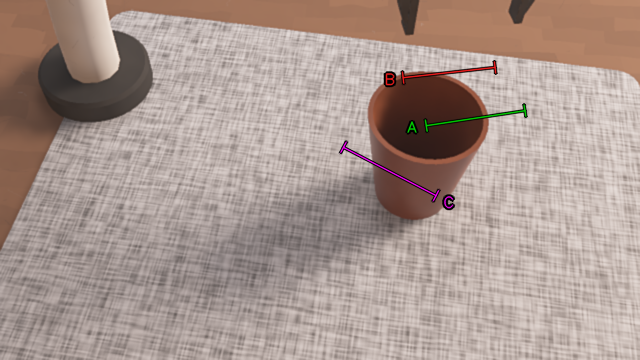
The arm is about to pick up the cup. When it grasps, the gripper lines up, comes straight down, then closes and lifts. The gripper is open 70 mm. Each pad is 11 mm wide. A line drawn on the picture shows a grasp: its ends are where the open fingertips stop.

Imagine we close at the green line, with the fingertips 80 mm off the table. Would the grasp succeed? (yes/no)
yes

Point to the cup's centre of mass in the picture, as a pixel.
[418, 156]
